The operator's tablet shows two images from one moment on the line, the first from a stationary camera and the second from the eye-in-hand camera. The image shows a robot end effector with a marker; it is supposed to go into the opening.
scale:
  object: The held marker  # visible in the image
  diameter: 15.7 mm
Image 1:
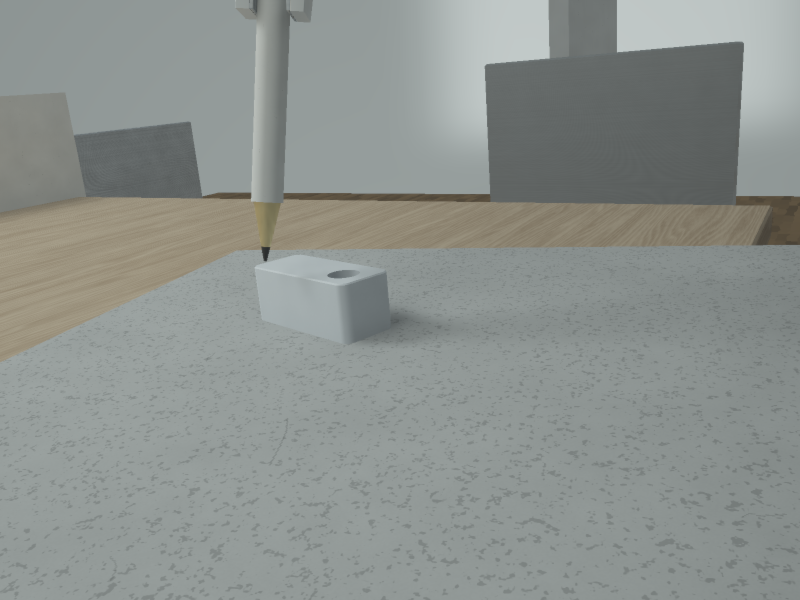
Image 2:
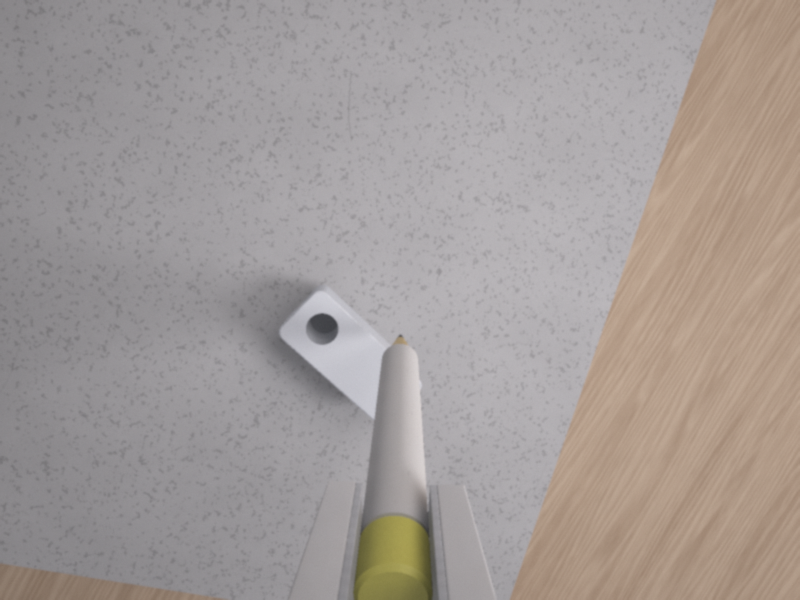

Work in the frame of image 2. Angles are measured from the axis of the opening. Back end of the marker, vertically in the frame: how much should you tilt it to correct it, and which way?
9°, up
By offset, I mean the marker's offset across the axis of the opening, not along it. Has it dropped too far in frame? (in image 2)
Yes
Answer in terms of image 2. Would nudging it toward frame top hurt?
No
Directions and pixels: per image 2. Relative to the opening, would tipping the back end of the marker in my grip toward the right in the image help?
Yes
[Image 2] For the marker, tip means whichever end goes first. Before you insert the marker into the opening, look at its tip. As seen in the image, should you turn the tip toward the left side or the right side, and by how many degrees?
The left side, 8 degrees
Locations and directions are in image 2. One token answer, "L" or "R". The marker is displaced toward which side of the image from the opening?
R
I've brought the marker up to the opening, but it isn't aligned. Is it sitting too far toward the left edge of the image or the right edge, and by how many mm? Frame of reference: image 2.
The right edge, 38.6 mm
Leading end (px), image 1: (265, 261)
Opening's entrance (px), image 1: (343, 274)
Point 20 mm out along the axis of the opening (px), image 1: (339, 234)
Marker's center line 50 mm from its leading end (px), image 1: (268, 159)
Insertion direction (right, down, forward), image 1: [0.08, 0.96, 0.29]
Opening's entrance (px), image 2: (322, 329)
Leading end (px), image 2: (400, 335)
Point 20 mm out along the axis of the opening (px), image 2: (320, 337)
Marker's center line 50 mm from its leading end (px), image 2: (399, 383)
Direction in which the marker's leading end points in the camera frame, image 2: [0.01, -0.29, 0.96]
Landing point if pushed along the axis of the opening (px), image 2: (398, 332)
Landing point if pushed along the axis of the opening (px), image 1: (267, 278)
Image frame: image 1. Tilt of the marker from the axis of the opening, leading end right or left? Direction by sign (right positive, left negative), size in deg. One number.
-9
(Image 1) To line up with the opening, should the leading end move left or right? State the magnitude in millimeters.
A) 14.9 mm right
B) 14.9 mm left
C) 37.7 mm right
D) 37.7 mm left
C
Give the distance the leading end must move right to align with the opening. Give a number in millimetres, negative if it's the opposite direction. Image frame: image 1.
37.7
